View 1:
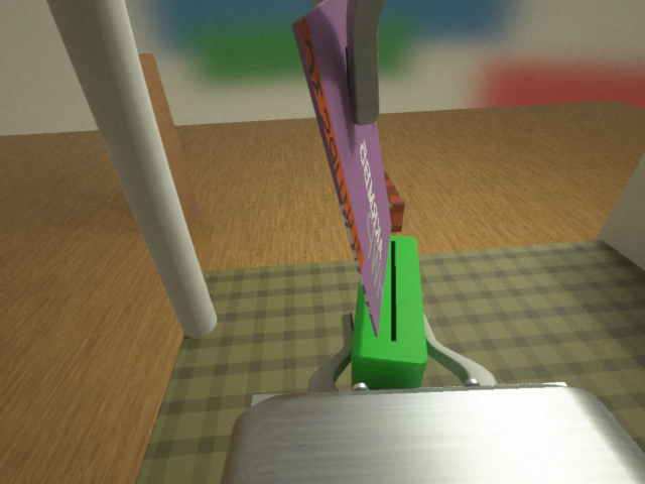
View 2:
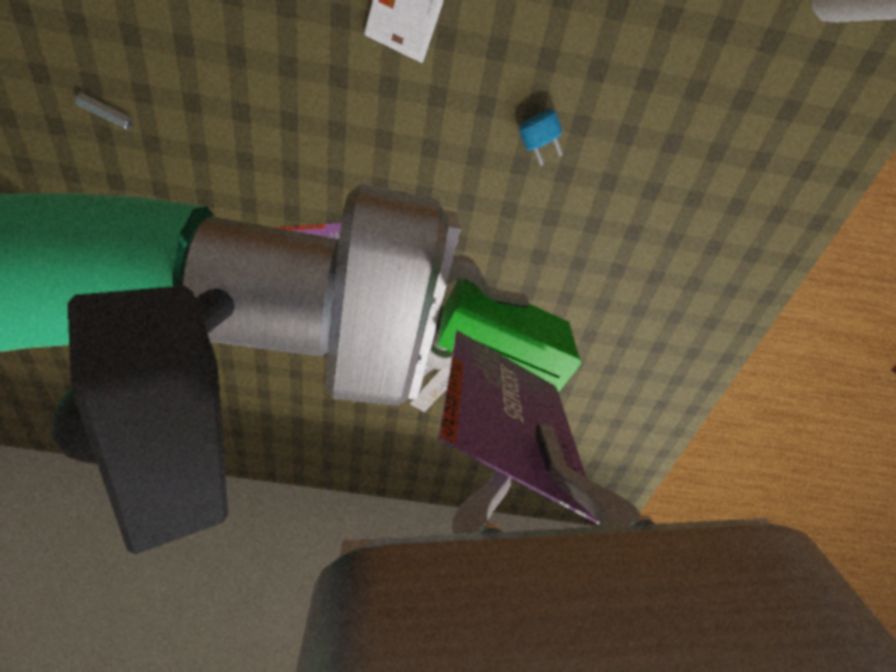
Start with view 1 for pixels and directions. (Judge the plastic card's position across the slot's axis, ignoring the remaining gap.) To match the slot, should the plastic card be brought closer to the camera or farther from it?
Farther
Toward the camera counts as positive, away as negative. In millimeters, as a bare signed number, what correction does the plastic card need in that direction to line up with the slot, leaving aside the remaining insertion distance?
-5.0
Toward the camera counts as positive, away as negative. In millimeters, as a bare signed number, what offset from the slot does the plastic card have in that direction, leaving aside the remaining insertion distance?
5.0
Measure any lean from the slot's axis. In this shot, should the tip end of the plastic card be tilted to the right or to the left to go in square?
It should be tilted to the left.
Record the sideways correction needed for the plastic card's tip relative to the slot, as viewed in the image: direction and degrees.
Left, 10°
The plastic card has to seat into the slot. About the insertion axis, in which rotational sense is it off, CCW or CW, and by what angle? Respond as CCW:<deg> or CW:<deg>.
CW:5
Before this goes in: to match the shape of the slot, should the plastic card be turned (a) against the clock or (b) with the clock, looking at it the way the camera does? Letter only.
a
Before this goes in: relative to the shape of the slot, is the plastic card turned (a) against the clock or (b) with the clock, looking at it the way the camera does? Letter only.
b
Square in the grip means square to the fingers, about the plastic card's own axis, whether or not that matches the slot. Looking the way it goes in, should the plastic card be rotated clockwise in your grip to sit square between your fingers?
No
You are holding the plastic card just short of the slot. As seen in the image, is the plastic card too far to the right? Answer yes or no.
No
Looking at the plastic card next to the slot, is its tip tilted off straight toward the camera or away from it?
Its tip is tilted off away from the camera.
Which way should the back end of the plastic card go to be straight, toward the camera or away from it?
Away from the camera, by 6°.
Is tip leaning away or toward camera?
away
